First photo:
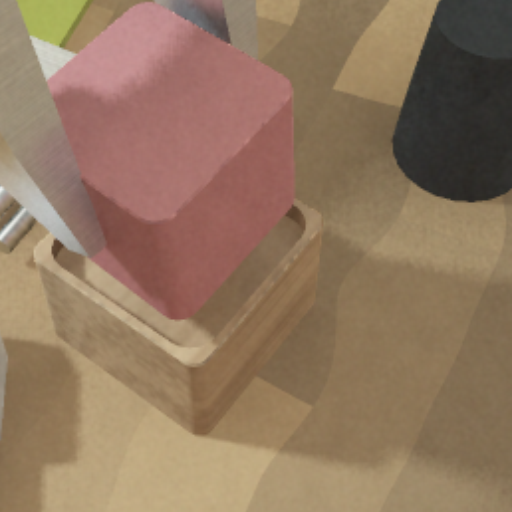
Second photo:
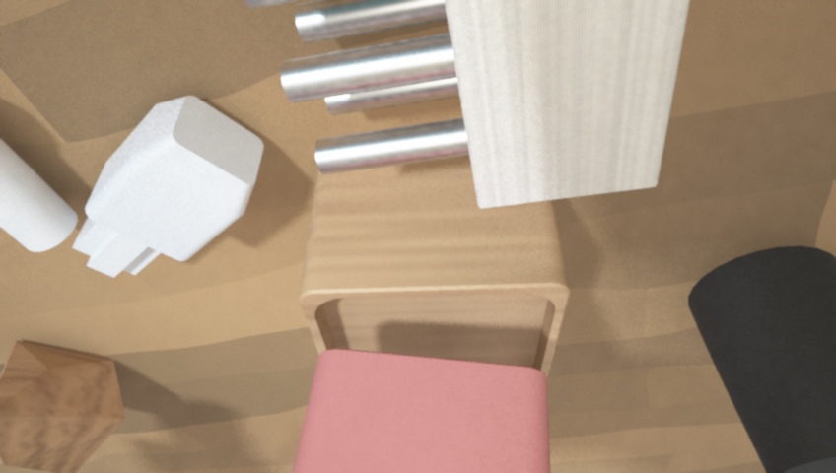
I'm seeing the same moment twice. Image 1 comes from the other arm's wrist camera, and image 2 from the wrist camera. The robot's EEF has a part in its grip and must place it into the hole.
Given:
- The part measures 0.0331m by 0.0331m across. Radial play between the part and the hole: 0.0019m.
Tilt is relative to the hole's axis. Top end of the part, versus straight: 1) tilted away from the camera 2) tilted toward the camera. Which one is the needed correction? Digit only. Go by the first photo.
1
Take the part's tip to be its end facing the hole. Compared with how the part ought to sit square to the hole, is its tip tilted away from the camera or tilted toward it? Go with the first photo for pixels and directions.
Away from the camera
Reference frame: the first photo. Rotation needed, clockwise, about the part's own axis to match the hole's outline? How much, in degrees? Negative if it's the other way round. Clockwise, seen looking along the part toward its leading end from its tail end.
-3
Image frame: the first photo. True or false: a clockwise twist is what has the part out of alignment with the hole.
True
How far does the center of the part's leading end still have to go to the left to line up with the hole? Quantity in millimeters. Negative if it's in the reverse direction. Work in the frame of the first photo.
-1
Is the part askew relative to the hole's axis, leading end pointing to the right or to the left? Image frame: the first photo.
right
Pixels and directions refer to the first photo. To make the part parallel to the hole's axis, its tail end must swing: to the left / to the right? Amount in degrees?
right, 4°
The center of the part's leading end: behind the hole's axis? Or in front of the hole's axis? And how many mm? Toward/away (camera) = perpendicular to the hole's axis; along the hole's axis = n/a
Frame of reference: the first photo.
in front, 1 mm
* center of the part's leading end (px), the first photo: [173, 210]
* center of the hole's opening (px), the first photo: [179, 234]
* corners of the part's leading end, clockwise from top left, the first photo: [43, 224], [166, 108], [303, 195], [181, 329]
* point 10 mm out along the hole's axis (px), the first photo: [177, 201]
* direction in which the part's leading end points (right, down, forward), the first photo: [0.07, 0.60, 0.80]
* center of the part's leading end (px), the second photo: [430, 403]
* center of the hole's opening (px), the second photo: [436, 354]
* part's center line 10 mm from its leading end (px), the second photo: [424, 466]
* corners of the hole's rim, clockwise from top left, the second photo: [308, 298], [560, 291], [534, 397], [344, 401]
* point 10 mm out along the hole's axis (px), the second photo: [437, 410]
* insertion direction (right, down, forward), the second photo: [0.00, -0.78, 0.63]
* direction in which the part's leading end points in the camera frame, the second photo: [0.10, -0.78, 0.62]
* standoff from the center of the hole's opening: 9 mm
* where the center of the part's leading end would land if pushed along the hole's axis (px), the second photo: [429, 354]
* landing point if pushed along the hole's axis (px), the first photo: [175, 238]
